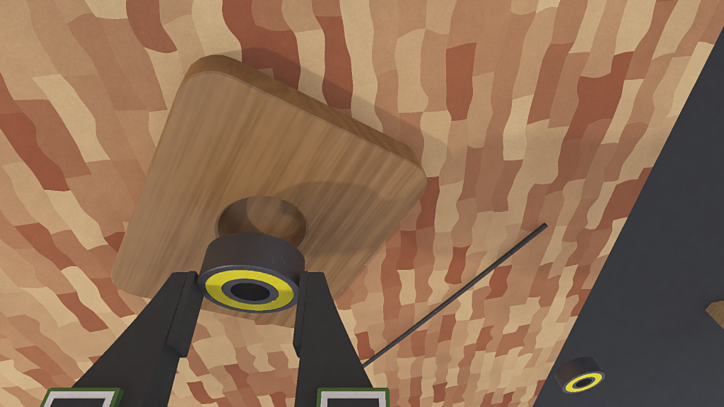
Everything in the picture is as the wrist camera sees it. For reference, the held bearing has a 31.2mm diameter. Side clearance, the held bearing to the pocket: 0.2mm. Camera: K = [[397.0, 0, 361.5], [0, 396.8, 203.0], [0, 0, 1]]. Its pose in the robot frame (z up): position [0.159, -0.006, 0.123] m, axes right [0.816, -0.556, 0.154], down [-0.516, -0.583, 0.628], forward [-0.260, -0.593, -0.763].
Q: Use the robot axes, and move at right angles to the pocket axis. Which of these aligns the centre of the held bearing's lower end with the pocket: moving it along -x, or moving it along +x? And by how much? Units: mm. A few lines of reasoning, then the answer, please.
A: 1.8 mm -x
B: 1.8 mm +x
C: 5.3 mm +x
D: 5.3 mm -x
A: Move right ≈ 1.5 mm, along [0.70, -0.72, 0.00]
Move to the far side ≈ 4.0 mm, along [-0.72, -0.70, 0.00]
x: 1.5 × 0.7 + 4.0 × -0.72 = -1.8 mm
Answer: A
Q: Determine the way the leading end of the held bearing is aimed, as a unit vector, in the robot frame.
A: [0.23, 0.07, -0.97]
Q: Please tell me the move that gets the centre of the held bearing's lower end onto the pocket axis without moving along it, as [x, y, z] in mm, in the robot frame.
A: [-1.9, -3.9, 0.0]
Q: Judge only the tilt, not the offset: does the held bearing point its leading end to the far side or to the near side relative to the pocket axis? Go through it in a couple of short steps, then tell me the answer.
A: Leading end at (256, 260)
10 mm back along its center line: (251, 288)
If it were straight, that would be at (255, 284)
The difference has a component of 4.6 px to the far side
At about 2.14 px/mm, that's 4.6 / 2.14 = 2.1 mm
Its tail end leans asin(2.1 / 10) = 12° that way, so its leading end points to the near side
Answer: Near side
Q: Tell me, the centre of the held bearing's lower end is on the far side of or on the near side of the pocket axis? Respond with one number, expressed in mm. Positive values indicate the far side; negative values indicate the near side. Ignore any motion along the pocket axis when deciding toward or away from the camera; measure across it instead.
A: -4.0
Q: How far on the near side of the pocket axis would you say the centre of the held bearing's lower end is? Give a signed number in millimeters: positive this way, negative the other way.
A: 4.0
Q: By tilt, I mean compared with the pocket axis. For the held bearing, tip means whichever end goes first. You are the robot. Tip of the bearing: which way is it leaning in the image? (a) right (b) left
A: a
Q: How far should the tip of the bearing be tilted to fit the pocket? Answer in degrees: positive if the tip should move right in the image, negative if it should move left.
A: -6°
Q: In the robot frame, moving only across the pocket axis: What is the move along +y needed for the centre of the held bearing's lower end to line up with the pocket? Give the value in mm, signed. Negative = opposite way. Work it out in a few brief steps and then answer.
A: Move right ≈ 1.5 mm, along [0.70, -0.72, 0.00]
Move to the far side ≈ 4.0 mm, along [-0.72, -0.70, 0.00]
y: 1.5 × -0.72 + 4.0 × -0.7 = -3.9 mm
Answer: -3.9
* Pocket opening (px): (262, 231)
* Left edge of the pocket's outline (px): (217, 229)
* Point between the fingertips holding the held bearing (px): (252, 278)
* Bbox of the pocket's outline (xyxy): [217, 197, 306, 261]
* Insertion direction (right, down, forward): [-0.15, -0.63, 0.76]
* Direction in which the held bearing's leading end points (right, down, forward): [0.00, -0.77, 0.64]
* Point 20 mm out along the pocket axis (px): (260, 273)
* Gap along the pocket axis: 18.0 mm
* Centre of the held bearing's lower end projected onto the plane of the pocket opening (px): (259, 223)
